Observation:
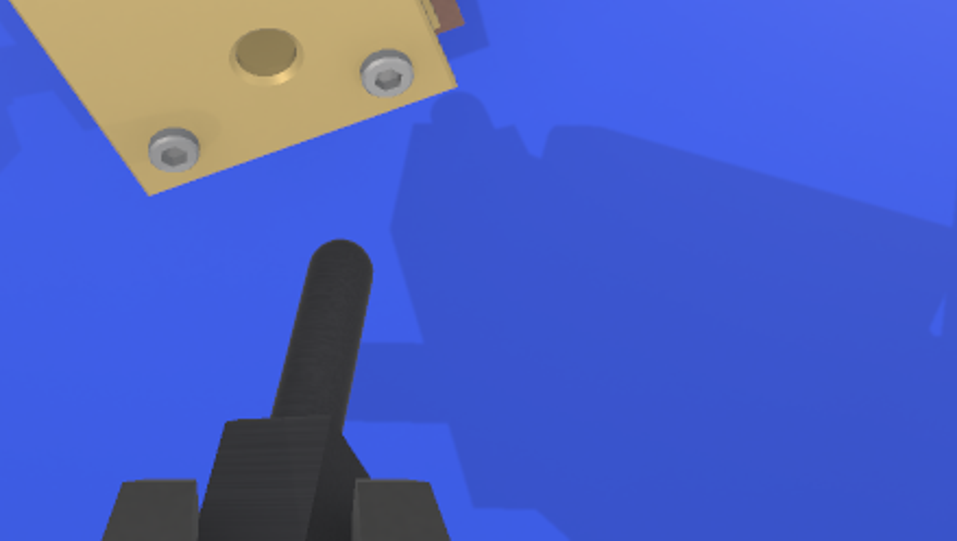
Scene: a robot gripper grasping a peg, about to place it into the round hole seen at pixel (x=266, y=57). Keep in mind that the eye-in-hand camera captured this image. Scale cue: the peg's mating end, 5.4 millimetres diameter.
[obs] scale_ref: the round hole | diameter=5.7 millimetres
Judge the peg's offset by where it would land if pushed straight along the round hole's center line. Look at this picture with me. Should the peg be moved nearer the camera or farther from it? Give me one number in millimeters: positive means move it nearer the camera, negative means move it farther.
+6.3 mm
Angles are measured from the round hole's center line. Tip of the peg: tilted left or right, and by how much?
Right by 16.8°
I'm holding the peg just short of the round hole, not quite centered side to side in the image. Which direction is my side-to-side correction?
Leftward.
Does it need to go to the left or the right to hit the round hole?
left
